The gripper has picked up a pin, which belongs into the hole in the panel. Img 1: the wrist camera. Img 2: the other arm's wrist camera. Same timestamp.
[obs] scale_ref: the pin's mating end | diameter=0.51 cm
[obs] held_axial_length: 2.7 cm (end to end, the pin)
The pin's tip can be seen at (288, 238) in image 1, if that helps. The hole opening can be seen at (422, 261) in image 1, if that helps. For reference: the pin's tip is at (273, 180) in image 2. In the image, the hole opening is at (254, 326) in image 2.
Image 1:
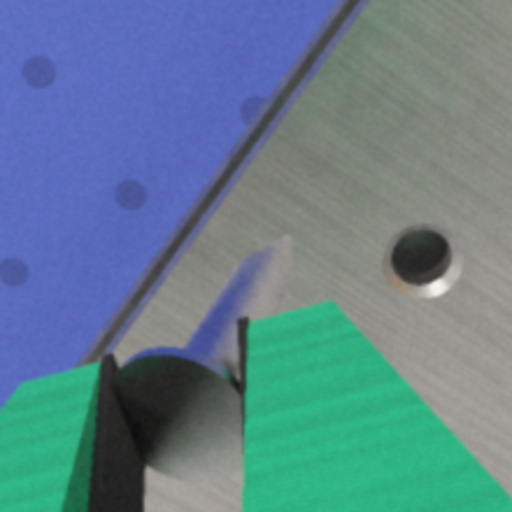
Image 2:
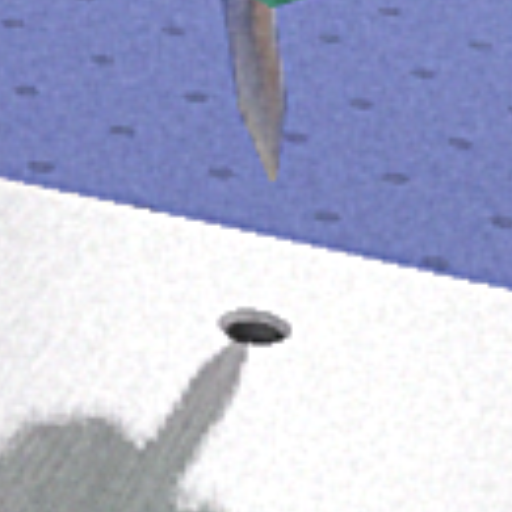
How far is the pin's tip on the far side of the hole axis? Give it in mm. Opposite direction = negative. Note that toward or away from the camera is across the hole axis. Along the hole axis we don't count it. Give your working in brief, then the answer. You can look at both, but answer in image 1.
Image 1: tip at (288, 238), hole at (422, 261)
Image 2: tip at (273, 180), hole at (254, 326)
Let g be the gap along the axis, d the offset away from image 1's camera, and s the offset to the right in image 1
s ≈ -11.3 mm
In image 1 it looks -5.2 mm out along the axis: 0.4 g + 0.91 d + 0.1 s = -5.2
In image 2 it looks 14.3 mm out along the axis: 0.88 g - 0.28 d - 0.39 s = 14.3
Solving: g = 8.6 mm, d = -8.3 mm
Answer: -8.3
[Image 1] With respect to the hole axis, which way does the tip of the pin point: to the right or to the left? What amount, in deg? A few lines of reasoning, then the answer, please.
Tip at (288, 238)
20 mm back along its center line: (211, 366)
If it were straight, that would be at (295, 339)
The difference has a component of 89.7 px to the left
At about 13.53 px/mm, that's 89.7 / 13.53 = 6.6 mm
Its back end leans asin(6.6 / 20) = 19° that way, so its tip points to the right
Answer: 19° right
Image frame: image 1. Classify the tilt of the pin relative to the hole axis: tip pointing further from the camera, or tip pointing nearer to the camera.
nearer
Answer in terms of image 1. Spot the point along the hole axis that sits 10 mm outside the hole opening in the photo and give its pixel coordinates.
(435, 305)
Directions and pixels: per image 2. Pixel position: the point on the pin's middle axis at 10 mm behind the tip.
(259, 78)
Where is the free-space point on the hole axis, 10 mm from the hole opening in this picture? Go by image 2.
(266, 232)
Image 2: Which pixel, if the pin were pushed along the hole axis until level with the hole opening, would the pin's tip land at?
(263, 259)
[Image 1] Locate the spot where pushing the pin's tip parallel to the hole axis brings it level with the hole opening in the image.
(285, 204)
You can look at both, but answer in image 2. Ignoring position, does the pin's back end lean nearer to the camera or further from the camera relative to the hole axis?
further
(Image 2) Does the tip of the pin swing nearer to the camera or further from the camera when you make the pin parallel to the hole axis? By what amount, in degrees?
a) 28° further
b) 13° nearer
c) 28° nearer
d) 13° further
d
